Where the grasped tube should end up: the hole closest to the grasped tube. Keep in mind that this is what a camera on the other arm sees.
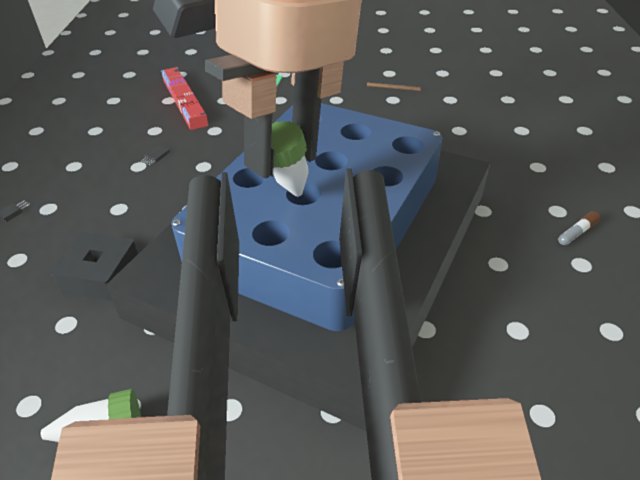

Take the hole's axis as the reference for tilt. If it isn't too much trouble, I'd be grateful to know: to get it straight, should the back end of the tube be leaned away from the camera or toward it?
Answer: Away
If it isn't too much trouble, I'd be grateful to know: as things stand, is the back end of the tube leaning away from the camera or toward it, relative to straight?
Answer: Toward
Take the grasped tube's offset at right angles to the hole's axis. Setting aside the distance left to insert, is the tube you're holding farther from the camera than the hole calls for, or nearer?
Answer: Nearer
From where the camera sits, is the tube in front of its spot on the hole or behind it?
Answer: in front
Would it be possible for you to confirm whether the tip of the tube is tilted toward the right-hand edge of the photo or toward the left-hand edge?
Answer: It is tilted toward the right-hand edge.
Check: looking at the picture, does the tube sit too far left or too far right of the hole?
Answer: Too far left
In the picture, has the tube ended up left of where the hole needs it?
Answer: Yes
